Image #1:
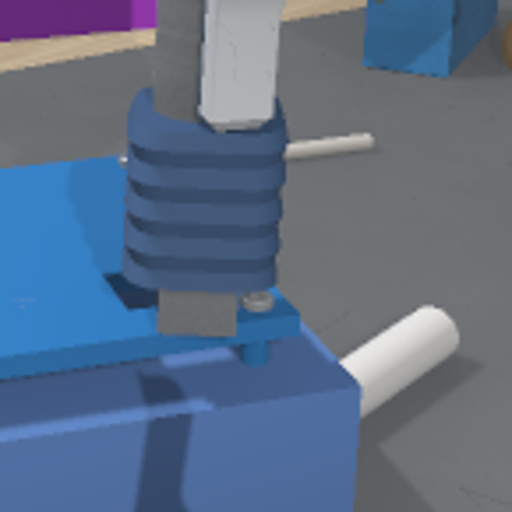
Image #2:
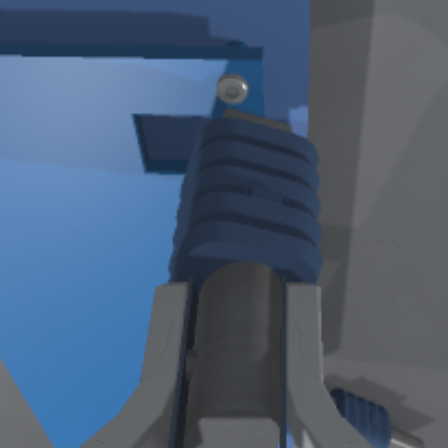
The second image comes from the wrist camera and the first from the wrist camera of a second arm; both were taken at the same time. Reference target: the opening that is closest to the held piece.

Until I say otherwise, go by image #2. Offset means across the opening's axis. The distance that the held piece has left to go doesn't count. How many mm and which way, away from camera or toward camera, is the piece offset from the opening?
4.9 mm toward the camera.
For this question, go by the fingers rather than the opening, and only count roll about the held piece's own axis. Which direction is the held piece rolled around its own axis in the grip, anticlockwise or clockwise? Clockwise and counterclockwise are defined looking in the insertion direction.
Clockwise
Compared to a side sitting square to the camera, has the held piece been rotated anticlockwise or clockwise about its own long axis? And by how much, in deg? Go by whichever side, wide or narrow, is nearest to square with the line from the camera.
14 degrees clockwise
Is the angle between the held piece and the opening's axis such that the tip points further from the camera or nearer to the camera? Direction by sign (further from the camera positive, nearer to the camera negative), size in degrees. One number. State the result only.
1
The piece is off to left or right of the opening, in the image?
Right
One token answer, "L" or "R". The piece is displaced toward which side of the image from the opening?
R
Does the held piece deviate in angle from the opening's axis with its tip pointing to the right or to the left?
Left
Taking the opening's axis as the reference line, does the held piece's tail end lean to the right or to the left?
Right
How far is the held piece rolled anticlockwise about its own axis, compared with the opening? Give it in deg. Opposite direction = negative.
-19
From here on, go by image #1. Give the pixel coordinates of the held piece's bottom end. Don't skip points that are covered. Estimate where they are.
(195,317)
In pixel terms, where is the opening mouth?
(155,285)
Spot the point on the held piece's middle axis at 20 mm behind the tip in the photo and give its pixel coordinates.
(201,208)
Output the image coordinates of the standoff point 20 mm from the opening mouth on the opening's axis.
(157,179)
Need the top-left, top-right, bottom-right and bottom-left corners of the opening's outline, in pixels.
(103,273), (180,263), (209,298), (128,309)
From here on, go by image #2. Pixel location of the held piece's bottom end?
(249,140)
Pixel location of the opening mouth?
(177,145)
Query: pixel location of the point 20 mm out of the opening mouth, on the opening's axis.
(161,221)
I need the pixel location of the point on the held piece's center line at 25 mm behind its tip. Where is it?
(243,237)
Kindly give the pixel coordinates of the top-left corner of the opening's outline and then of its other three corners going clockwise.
(133,115), (211,116), (217,174), (146,172)
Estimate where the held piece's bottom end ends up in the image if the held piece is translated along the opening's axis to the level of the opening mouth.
(249,139)
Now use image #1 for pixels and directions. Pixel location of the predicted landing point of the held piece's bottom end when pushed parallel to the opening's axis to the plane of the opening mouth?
(195,320)
